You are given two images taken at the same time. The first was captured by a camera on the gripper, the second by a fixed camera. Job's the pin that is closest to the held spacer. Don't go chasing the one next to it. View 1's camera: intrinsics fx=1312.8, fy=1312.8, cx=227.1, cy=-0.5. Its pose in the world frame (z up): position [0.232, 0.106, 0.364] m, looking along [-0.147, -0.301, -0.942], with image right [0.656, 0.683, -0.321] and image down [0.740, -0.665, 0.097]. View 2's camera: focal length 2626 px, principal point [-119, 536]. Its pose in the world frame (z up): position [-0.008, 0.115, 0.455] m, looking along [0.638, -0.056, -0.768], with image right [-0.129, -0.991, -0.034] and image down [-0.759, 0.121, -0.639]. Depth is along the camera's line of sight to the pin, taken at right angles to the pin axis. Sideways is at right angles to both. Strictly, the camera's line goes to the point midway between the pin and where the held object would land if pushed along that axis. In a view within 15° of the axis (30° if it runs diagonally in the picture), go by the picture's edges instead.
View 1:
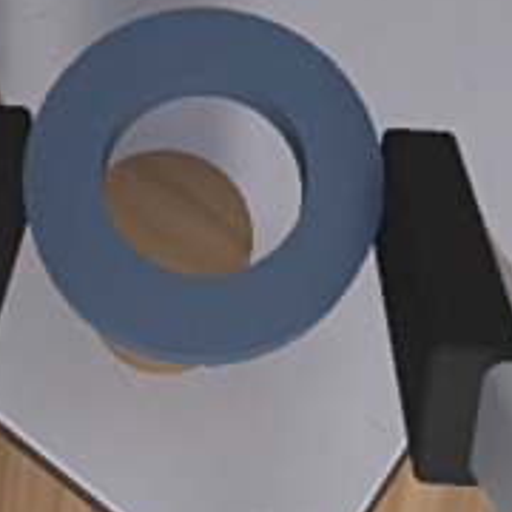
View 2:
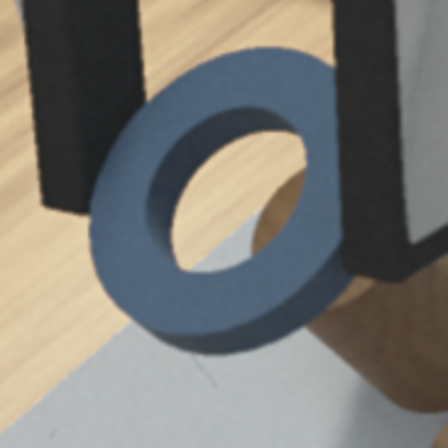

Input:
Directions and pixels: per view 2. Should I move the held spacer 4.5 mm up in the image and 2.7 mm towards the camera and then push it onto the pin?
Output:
Yes. It's already straight, so go ahead.
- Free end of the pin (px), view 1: [162, 236]
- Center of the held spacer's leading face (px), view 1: [202, 189]
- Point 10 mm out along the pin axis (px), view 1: [161, 213]
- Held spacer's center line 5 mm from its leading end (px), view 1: [204, 176]
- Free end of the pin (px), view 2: [326, 232]
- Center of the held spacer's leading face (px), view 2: [250, 212]
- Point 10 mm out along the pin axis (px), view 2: [290, 198]
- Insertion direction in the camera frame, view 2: [0.58, 0.33, 0.75]
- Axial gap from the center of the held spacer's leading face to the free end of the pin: 10.5 mm
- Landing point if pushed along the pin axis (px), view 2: [289, 247]
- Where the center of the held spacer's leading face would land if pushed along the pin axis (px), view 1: [201, 214]
